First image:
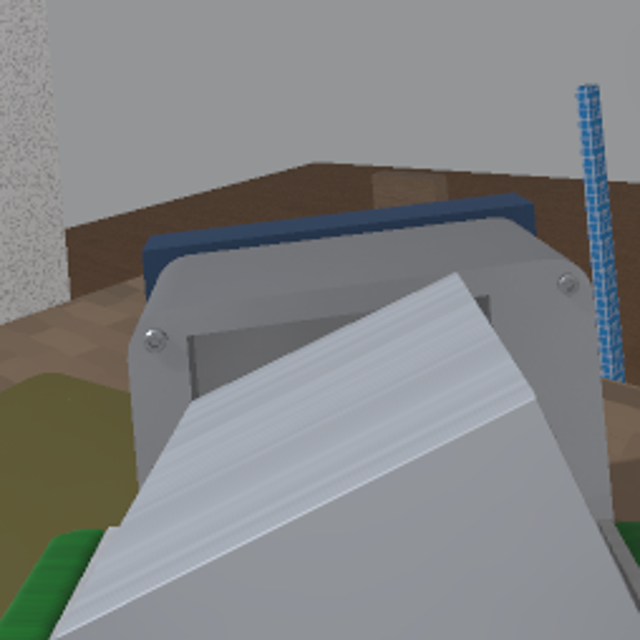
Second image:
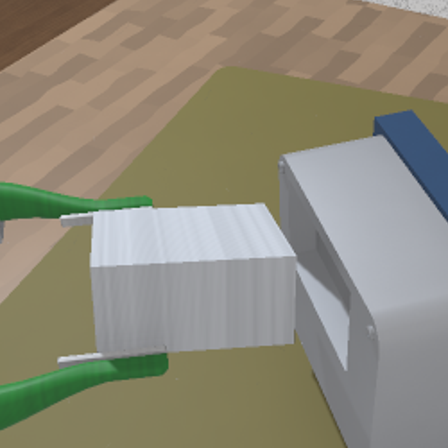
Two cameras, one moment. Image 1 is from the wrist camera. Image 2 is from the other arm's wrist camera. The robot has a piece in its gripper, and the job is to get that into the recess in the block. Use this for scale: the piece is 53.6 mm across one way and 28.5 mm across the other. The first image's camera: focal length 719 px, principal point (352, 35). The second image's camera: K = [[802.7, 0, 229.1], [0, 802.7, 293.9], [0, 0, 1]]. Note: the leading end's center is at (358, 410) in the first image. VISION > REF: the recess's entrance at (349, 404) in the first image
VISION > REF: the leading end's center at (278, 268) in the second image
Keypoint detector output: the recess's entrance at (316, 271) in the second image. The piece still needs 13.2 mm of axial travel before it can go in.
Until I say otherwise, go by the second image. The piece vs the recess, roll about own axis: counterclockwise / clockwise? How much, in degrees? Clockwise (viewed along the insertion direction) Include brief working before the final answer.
Across its leading end, its midline runs from (277, 308) to (279, 227)
Matched to the recess, that would run from (274, 300) to (282, 234)
So it's rolled about 20° counterclockwise
=> Counterclockwise, 20 deg
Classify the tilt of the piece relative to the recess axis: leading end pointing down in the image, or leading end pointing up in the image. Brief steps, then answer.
Leading end at (278, 268)
50 mm back along its center line: (124, 277)
If it were straight, that would be at (128, 302)
The difference has a component of 25.0 px up in the image
At about 3.13 px/mm, that's 25.0 / 3.13 = 8.0 mm
Its tail end leans asin(8.0 / 50) = 9° that way, so its leading end points down in the image
=> Down
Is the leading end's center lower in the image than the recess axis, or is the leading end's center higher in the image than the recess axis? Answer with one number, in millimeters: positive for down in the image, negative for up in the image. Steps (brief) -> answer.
Leading end at (278, 268), recess at (316, 271)
Gap along the axis ≈ 13.2 mm
Pushed straight in, it lands at (316, 260)
Its miss has a component of 11.1 px up in the image
Scale that way ≈ 3.01 px/mm
Offset = 11.1 / 3.01 = 3.7 mm
=> -3.7
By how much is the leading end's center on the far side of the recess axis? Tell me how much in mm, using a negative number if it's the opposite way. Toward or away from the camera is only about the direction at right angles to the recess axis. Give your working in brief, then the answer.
The second image: leading end at (278, 268), recess at (316, 271)
The first image: leading end at (358, 410), recess at (349, 404)
Let g be the gap along the axis, d the offset away from the second image's camera, and s the offset downward in the second image
s ≈ -3.7 mm
In the second image it looks 11.8 mm out along the axis: 0.97 g + 0.25 d = 11.8
In the first image it looks 1.3 mm across the axis (right is positive): -0.82 d + 0.57 s = 1.3
Solving: g = 13.2 mm, d = -4.2 mm
=> -4.2
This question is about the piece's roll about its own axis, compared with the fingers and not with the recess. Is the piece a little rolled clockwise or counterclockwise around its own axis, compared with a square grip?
Counterclockwise
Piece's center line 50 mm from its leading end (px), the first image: (359, 592)
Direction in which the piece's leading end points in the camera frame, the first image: [0.00, 0.11, 0.99]
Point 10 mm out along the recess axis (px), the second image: (287, 277)
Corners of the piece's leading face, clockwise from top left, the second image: (264, 203), (296, 255), (294, 343), (263, 278)
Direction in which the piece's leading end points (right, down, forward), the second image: [0.99, -0.06, 0.12]
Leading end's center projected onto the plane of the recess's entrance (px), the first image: (349, 377)
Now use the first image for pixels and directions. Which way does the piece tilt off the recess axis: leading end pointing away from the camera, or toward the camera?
Away
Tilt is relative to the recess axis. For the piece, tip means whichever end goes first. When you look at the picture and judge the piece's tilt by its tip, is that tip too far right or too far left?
The tip is too far right.
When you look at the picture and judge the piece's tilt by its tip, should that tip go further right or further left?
The tip should go further left.
